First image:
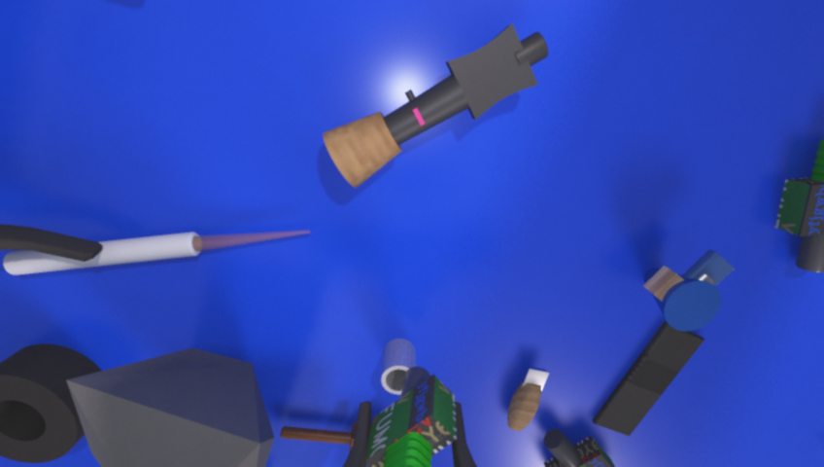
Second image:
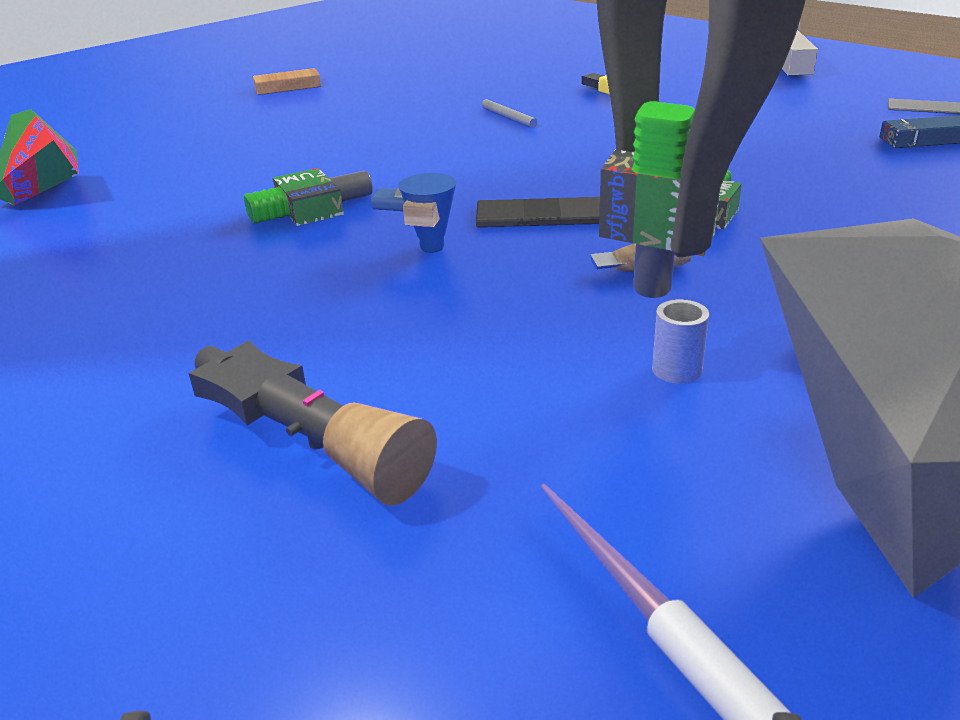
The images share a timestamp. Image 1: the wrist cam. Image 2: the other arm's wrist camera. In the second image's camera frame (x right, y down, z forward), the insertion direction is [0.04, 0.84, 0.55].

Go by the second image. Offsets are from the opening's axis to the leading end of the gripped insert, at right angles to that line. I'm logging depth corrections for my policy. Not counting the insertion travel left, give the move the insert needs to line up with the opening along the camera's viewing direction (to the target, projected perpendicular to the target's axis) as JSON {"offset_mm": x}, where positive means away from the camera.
{"offset_mm": -3}

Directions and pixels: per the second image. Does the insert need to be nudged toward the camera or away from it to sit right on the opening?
Toward it

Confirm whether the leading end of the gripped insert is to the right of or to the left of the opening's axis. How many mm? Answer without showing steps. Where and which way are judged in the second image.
Left, 9 mm

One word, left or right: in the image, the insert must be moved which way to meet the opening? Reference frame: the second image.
right

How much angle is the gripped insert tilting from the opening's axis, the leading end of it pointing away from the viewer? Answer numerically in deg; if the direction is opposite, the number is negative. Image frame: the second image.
7

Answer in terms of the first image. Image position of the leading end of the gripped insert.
(417, 377)

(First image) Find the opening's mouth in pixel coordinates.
(398, 380)

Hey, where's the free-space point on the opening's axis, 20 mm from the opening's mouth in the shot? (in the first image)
(397, 416)

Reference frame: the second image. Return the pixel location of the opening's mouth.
(682, 312)

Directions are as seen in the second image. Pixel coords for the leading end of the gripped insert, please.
(652, 287)

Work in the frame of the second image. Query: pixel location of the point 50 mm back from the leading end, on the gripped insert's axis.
(665, 121)

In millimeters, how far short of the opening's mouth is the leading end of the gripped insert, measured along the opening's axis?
5 mm

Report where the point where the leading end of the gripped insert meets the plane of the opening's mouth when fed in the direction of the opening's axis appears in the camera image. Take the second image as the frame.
(651, 304)

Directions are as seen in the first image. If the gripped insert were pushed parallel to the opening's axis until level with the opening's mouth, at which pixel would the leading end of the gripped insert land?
(417, 368)
